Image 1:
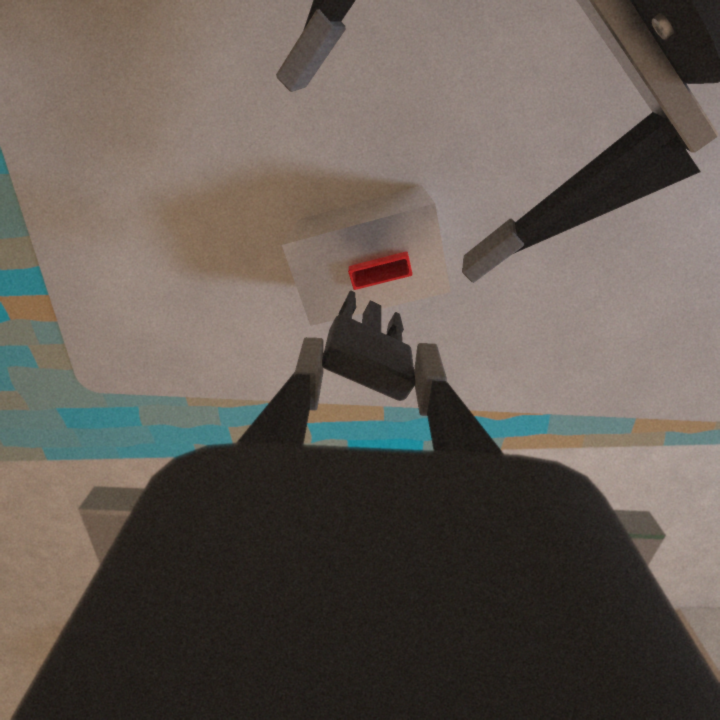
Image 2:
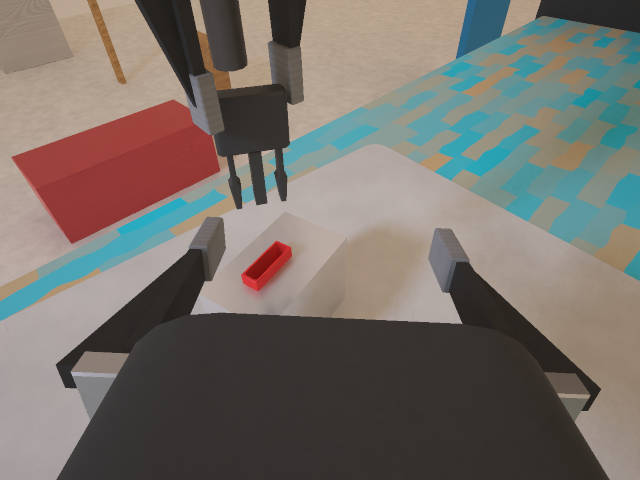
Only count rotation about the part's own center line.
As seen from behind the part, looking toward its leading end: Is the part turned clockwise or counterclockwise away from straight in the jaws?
clockwise

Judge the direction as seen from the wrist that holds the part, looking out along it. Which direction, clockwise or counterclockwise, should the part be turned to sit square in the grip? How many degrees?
23° counterclockwise

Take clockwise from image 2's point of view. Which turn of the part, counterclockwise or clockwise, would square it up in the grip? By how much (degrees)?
23° counterclockwise

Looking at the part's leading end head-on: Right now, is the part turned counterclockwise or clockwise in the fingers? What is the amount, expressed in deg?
23° counterclockwise
